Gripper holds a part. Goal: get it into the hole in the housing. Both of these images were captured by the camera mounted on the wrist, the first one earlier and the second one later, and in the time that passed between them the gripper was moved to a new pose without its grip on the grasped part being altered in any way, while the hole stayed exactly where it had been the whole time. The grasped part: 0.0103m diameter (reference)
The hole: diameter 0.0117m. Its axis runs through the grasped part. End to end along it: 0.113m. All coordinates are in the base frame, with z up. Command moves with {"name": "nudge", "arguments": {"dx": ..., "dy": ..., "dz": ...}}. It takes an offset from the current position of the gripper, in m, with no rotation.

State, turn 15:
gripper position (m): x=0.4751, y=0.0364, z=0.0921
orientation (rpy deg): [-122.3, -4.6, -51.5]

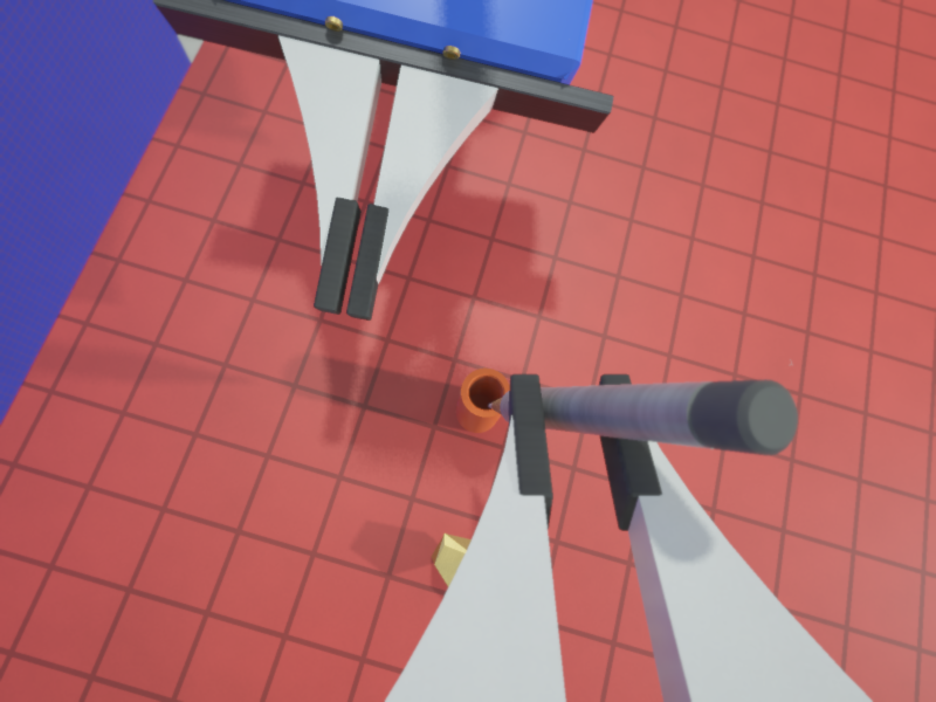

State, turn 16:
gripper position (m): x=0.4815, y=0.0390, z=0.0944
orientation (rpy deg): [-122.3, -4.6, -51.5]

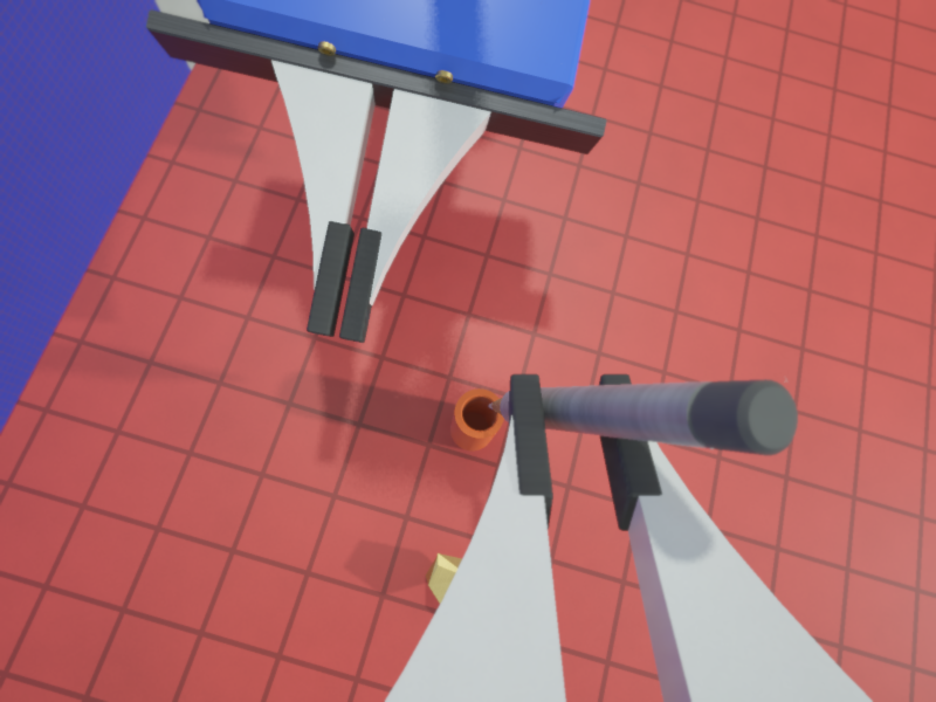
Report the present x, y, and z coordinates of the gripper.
x=0.4815, y=0.0390, z=0.0944
